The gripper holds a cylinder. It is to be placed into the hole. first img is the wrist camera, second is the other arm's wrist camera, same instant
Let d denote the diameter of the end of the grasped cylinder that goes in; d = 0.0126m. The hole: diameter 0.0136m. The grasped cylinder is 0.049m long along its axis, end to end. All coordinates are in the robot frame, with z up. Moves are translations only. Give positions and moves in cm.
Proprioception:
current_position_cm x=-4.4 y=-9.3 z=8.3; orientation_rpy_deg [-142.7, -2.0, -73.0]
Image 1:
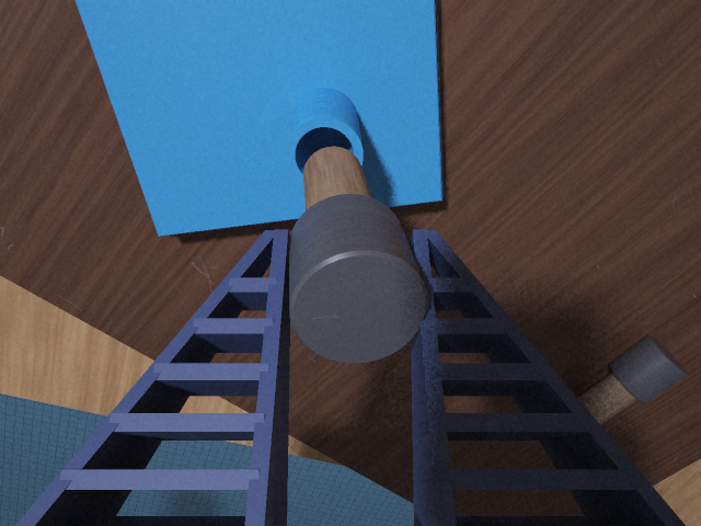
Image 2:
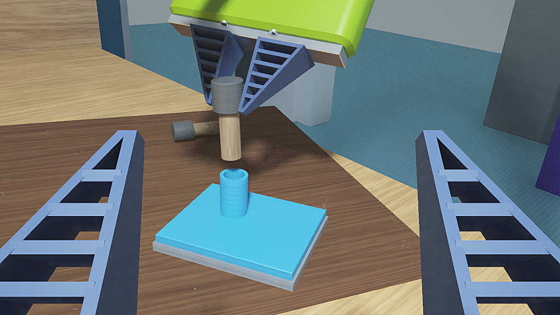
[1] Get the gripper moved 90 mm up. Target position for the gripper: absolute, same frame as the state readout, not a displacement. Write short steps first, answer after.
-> Now at x=-4.4 y=-9.3 z=8.3
Move by x=0.0 y=0.0 z=9.0
x: -4.4 + 0.0 = -4.4
y: -9.3 + 0.0 = -9.3
z: 8.3 + 9.0 = 17.3
Final answer: x=-4.4 y=-9.3 z=17.3
